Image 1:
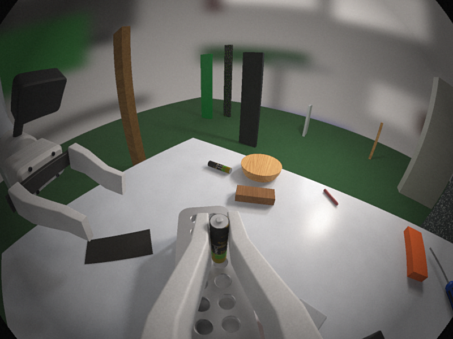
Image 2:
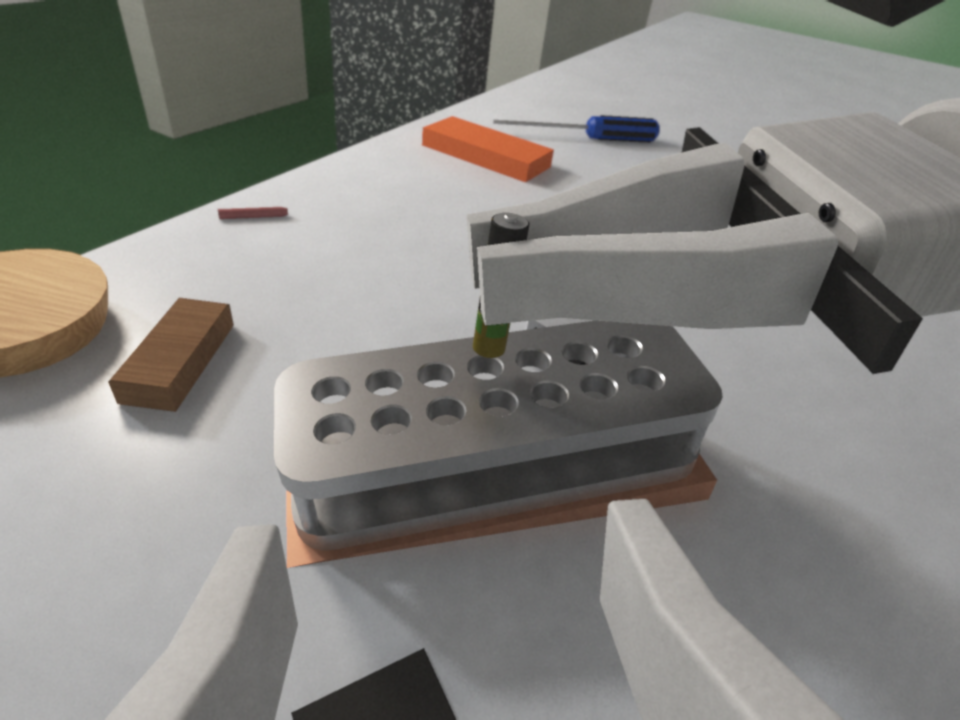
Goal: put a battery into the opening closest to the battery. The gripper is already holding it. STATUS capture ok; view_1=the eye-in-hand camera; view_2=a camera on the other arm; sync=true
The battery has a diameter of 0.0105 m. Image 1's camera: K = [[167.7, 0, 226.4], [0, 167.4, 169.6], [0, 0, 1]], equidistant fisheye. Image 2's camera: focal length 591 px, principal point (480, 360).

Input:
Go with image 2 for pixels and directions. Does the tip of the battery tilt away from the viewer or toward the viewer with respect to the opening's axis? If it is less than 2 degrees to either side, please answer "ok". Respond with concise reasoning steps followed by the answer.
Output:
Tip at (488, 348)
30 mm back along its center line: (502, 265)
If it were straight, that would be at (492, 267)
The difference has a component of 2.6 px away from the viewer
At about 1.91 px/mm, that's 2.6 / 1.91 = 1.4 mm
Its rear end leans asin(1.4 / 30) = 3° that way, so its tip points toward the viewer
=> Toward

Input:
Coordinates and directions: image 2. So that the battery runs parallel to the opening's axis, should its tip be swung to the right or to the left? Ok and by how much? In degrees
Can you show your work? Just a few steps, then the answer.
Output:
Tip at (488, 348)
30 mm back along its center line: (502, 265)
If it were straight, that would be at (492, 267)
The difference has a component of 10.2 px to the right
At about 3.54 px/mm, that's 10.2 / 3.54 = 2.9 mm
Its rear end leans asin(2.9 / 30) = 6° that way, so its tip points to the left
=> 6 degrees right
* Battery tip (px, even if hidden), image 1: (218, 257)
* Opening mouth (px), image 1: (220, 261)
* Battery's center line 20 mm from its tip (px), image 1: (219, 243)
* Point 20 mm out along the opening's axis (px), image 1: (219, 247)
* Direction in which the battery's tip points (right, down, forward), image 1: [-0.04, 0.82, 0.57]
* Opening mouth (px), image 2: (485, 366)
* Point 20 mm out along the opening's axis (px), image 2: (487, 317)
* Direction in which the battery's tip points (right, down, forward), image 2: [-0.13, 0.77, 0.62]
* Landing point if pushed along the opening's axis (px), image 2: (487, 368)
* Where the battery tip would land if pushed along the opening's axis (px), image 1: (219, 262)
